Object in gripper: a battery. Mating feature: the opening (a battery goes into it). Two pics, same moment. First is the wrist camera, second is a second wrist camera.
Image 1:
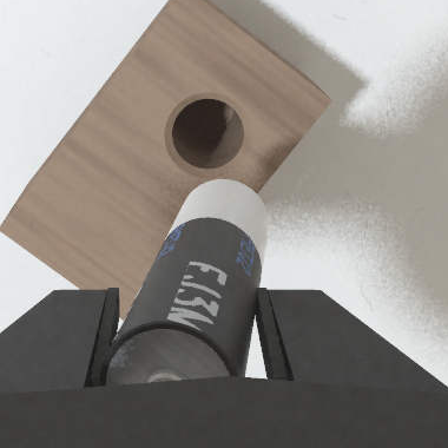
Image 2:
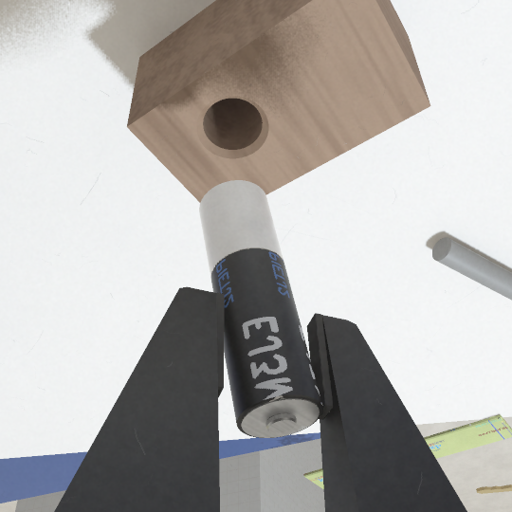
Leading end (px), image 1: (224, 221)
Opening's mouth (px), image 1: (208, 135)
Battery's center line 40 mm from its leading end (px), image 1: (184, 342)
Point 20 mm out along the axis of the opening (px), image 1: (212, 161)
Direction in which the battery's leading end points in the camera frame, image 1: [0.17, -0.13, 0.98]
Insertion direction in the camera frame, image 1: [0.00, -0.13, 0.99]
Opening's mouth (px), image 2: (232, 128)
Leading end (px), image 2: (233, 205)
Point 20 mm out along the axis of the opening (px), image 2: (232, 180)
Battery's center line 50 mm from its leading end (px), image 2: (280, 419)
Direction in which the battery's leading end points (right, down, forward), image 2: [-0.15, -0.81, 0.57]
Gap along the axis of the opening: 3.55 cm
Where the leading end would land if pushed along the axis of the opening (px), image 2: (234, 107)
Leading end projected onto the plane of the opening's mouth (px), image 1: (214, 162)

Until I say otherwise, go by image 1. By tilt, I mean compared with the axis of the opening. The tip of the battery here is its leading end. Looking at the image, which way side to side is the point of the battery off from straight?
Right

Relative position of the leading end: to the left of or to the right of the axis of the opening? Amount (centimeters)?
Right, 0.14 cm

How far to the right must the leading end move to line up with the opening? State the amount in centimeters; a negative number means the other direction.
-0.14

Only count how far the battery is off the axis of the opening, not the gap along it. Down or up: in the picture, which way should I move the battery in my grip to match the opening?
up

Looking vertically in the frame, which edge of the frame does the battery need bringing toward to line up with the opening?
The top edge
